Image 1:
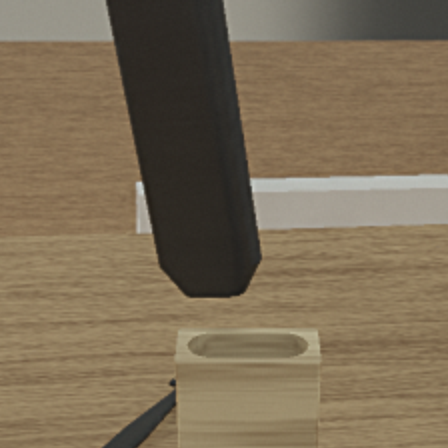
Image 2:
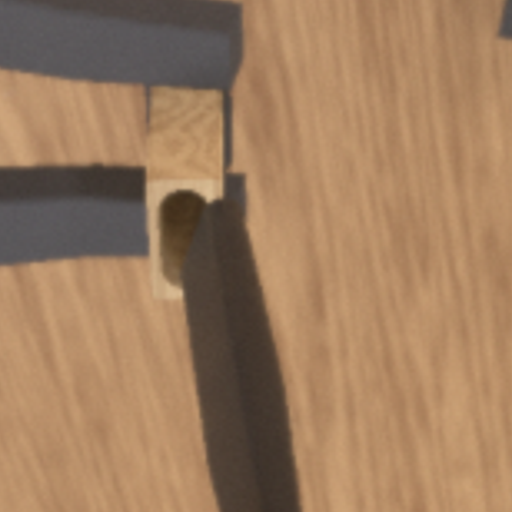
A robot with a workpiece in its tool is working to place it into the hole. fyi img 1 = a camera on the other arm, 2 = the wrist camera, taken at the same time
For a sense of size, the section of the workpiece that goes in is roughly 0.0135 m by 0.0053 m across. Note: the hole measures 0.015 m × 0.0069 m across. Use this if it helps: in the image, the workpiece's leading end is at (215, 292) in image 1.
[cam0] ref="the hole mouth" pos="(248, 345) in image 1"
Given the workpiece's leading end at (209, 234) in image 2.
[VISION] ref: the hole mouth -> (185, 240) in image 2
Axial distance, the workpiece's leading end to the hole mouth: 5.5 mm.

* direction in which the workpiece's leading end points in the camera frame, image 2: [-0.10, -0.55, 0.83]
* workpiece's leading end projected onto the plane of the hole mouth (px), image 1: (216, 333)
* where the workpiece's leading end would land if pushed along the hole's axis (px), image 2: (209, 212)
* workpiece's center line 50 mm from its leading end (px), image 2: (244, 417)
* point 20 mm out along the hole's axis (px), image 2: (183, 325)
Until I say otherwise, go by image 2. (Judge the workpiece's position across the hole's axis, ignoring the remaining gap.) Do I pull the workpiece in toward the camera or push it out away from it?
Push it out away from the camera, 4 mm.
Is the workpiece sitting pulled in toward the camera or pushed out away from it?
Pulled in toward the camera, 4 mm.
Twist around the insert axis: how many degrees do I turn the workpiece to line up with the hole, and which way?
22°, counterclockwise
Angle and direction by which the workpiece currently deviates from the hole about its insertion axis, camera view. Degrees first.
22° clockwise
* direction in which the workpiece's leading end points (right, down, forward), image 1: [0.15, 0.86, 0.49]
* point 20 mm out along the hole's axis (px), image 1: (248, 186)
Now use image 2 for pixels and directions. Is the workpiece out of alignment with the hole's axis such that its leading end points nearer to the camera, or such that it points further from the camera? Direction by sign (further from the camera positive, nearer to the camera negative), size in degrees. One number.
+9
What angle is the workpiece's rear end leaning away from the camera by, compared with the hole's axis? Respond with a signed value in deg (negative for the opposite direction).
-9
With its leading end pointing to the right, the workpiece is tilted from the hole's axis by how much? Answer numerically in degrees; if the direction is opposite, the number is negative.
-4
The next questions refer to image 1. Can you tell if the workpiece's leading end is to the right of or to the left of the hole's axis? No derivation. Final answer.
left
